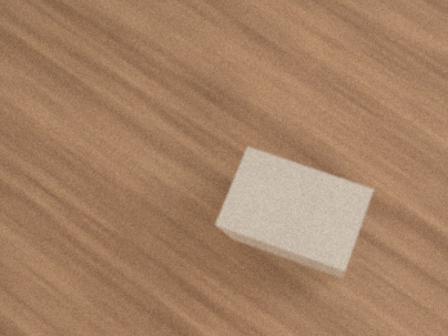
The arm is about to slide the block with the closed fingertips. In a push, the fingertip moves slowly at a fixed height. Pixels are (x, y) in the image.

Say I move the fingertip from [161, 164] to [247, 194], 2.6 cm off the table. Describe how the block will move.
It slides along with almost no turn.
